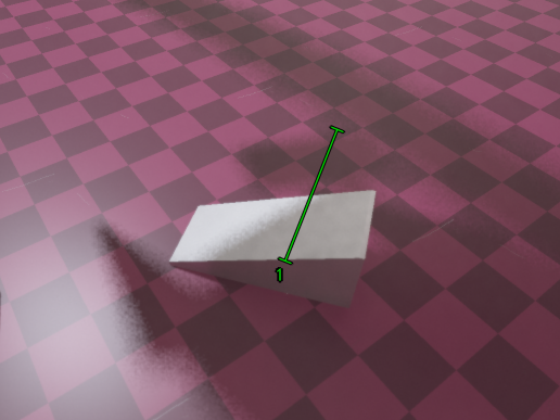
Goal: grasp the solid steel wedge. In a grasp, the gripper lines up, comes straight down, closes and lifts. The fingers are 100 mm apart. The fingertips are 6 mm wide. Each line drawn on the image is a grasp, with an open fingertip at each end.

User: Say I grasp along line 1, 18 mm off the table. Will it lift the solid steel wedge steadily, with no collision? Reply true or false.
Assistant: false
